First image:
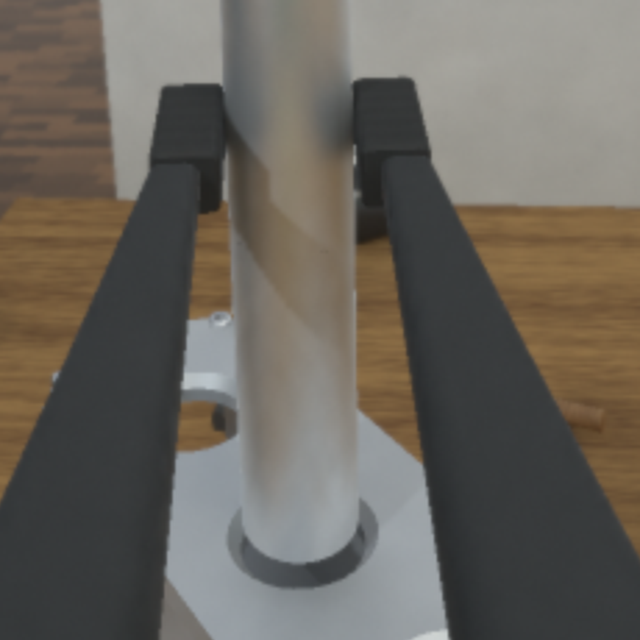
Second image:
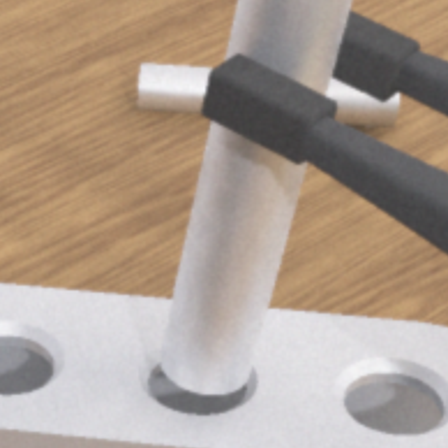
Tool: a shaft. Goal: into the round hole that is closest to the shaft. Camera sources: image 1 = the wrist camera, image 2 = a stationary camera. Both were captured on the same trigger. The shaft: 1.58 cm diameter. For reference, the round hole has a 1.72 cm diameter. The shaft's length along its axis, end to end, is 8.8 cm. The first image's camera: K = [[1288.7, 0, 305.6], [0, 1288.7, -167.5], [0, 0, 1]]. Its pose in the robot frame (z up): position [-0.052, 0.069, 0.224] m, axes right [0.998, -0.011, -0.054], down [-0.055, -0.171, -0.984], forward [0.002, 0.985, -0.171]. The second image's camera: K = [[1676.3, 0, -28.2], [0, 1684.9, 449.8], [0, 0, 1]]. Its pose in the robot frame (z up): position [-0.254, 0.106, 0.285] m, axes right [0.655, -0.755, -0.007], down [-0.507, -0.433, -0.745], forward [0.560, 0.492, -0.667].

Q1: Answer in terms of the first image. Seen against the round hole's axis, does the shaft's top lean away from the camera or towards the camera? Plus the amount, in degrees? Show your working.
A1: If it were straight, the shaft would be seen about 52° from end-on
It's seen about 46° from end-on
Its top leans 52 - 46 = 6° towards the camera, so its tip points away from the camera
Answer: towards, 6°

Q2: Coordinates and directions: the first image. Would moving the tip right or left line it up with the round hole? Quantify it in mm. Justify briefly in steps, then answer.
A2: Tip at (300, 515), round hole at (302, 532)
Gap along the axis ≈ 3.4 mm
Pushed straight in, it lands at (301, 538)
Its miss has a component of 1.3 px left
Scale that way ≈ 7.36 px/mm
Offset = 1.3 / 7.36 = 0.2 mm
Answer: right, 0.2 mm

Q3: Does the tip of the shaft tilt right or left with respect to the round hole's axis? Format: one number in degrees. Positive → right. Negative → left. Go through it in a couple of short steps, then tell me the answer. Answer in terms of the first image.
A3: Tip at (300, 515)
50 mm back along its center line: (290, 186)
If it were straight, that would be at (279, 167)
The difference has a component of 10.6 px right
At about 7.91 px/mm, that's 10.6 / 7.91 = 1.3 mm
Its top leans asin(1.3 / 50) = 1° that way, so its tip points left
Answer: -1
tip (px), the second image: (204, 363)
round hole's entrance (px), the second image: (198, 376)
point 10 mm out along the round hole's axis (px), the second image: (202, 330)
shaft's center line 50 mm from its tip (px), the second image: (266, 116)
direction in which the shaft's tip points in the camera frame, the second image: [-0.09, 0.71, 0.70]
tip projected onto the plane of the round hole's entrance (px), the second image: (203, 379)

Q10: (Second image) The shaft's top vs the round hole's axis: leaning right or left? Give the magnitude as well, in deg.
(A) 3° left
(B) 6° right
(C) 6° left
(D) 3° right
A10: B
